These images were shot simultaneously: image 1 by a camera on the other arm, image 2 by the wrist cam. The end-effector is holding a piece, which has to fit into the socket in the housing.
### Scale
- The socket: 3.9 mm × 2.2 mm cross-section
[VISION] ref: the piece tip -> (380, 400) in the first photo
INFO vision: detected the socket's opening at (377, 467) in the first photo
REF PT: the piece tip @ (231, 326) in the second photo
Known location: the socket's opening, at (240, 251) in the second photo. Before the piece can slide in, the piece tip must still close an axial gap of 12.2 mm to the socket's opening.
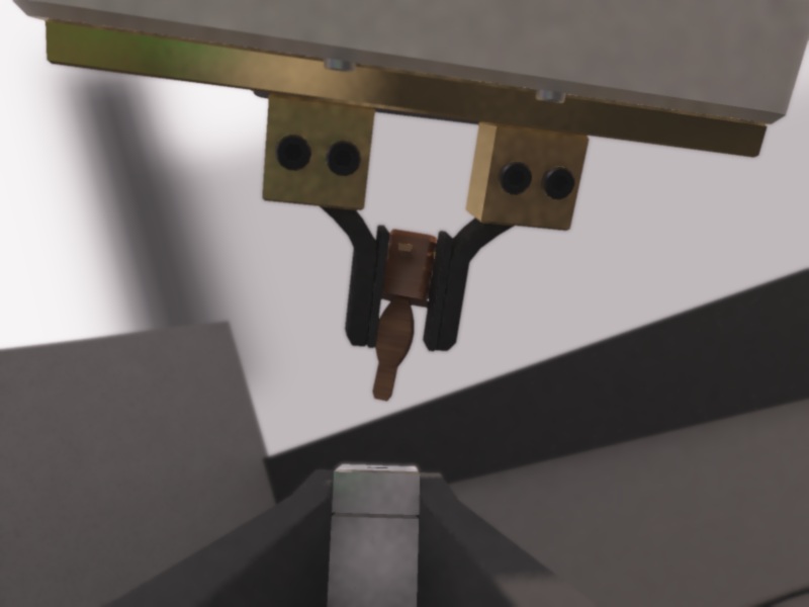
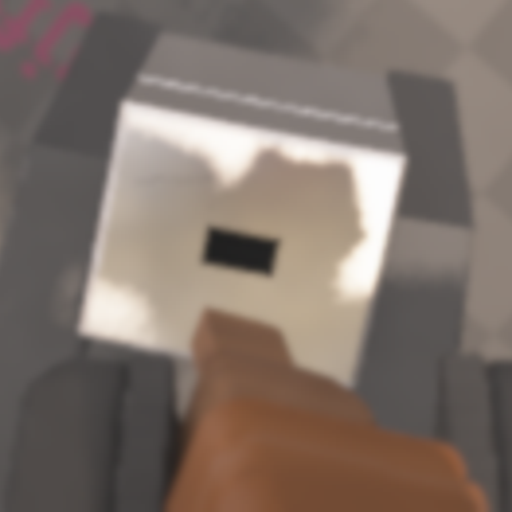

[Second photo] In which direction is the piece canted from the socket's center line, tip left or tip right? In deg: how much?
10 deg left
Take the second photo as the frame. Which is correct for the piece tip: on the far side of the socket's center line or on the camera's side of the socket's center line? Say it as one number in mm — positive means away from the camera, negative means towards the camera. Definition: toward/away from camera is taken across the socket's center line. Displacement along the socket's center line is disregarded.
-0.1
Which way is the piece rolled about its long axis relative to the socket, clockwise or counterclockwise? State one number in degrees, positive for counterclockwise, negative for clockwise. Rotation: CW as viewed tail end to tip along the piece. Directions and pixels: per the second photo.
-8
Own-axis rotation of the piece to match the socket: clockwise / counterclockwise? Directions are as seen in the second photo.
Counterclockwise
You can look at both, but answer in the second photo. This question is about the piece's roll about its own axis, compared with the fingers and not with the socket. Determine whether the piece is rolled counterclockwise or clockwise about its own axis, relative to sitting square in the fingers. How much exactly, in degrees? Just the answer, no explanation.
20 deg clockwise
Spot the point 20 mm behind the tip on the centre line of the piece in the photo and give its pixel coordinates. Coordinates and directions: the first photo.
(402, 297)
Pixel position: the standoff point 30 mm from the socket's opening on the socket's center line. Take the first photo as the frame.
(383, 306)
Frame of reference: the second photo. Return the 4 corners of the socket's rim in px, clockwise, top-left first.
(207, 225), (280, 239), (272, 277), (199, 263)
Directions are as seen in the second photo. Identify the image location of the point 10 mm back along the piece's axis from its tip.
(263, 419)
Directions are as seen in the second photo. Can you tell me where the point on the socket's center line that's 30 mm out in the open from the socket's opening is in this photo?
(207, 491)
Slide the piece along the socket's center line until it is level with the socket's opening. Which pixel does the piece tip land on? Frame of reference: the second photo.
(241, 250)
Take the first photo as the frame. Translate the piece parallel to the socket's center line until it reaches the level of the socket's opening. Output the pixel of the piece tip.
(378, 467)
